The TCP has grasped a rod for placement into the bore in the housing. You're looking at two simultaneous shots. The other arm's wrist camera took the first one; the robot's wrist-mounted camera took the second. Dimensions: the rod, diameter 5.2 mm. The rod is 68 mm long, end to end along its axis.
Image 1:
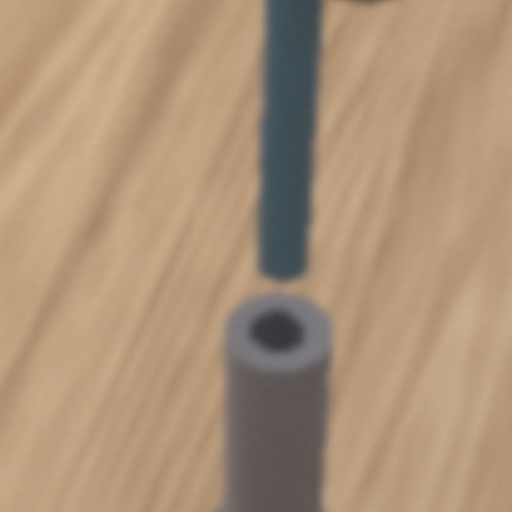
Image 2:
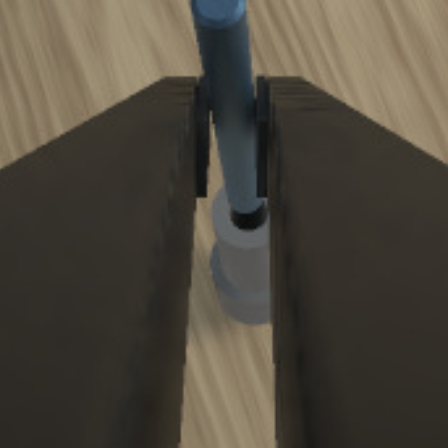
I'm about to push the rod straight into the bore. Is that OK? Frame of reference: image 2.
Yes. It's lined up and straight, so slide it straight in.
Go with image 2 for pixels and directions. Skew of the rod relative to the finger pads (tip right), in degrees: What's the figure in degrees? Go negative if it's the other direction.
2
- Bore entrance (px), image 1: (279,330)
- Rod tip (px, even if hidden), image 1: (282,268)
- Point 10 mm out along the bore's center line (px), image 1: (281,258)
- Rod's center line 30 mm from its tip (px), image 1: (293,17)
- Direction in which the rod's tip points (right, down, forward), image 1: [-0.03, 0.64, 0.77]
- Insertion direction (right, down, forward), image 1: [-0.02, 0.65, 0.76]
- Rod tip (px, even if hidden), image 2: (245,196)
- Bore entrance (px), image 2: (247,212)
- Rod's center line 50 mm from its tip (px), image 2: (227,70)
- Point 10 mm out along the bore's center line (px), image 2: (245,194)
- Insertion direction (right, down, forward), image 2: [0.03, 0.32, 0.95]
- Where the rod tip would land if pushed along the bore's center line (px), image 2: (247,212)
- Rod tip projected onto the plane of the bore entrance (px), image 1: (279,331)
